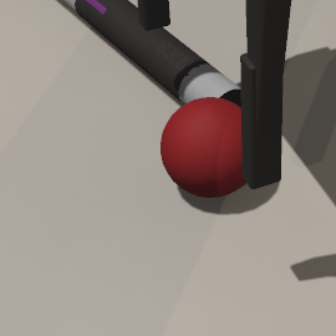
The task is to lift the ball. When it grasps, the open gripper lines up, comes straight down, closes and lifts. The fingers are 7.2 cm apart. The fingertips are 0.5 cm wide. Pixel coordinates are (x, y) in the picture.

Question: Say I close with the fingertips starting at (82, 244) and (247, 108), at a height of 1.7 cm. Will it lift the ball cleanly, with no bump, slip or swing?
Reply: Yes
